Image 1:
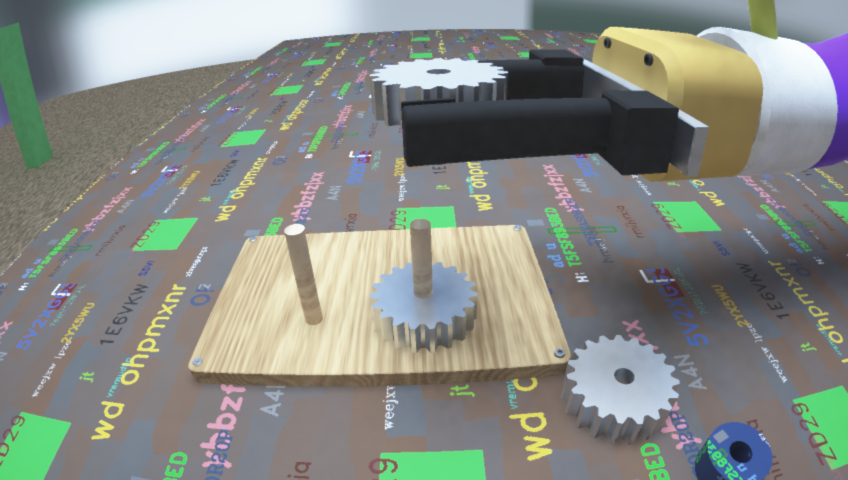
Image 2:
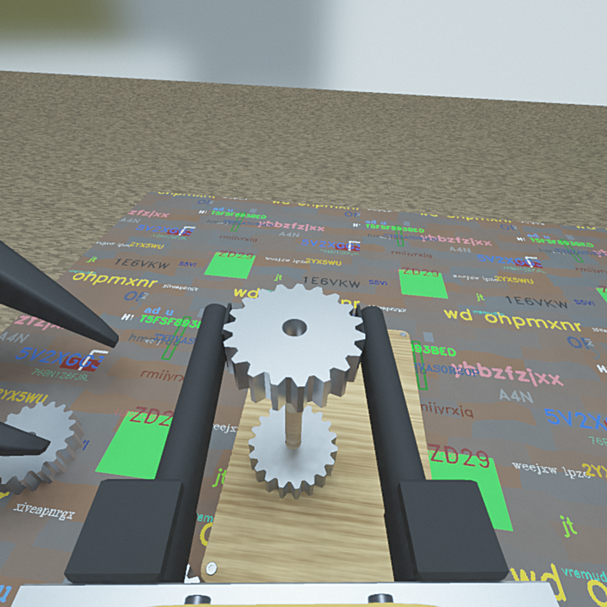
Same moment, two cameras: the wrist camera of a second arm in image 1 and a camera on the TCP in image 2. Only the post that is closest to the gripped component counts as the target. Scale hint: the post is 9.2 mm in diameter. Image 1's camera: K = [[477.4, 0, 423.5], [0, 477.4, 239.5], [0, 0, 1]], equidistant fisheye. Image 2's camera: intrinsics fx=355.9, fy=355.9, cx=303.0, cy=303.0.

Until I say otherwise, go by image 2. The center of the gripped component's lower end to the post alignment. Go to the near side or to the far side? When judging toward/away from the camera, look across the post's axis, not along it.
Far side

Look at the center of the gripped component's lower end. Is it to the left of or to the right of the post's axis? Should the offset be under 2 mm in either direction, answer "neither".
neither

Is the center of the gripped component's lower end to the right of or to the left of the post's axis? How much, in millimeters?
0.3 mm left

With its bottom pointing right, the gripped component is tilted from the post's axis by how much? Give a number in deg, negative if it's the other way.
0.0

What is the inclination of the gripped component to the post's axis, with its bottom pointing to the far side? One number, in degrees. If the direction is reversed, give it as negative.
0.0

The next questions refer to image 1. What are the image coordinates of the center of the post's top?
(420, 223)

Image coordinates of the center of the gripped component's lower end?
(439, 109)

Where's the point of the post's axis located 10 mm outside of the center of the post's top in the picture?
(419, 203)

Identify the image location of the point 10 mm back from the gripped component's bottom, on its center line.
(438, 84)

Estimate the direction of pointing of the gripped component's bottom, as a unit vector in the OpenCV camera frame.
[0.03, 0.84, 0.54]

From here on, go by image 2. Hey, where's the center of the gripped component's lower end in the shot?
(294, 354)

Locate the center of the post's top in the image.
(293, 405)

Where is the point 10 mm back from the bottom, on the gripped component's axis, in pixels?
(294, 337)

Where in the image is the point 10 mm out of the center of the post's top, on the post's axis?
(294, 393)

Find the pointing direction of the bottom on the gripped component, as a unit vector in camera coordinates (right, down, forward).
[-0.03, 0.75, 0.66]

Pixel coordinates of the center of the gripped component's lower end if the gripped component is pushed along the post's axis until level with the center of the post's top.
(293, 422)

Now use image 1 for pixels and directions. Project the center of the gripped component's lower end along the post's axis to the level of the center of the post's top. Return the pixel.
(441, 221)
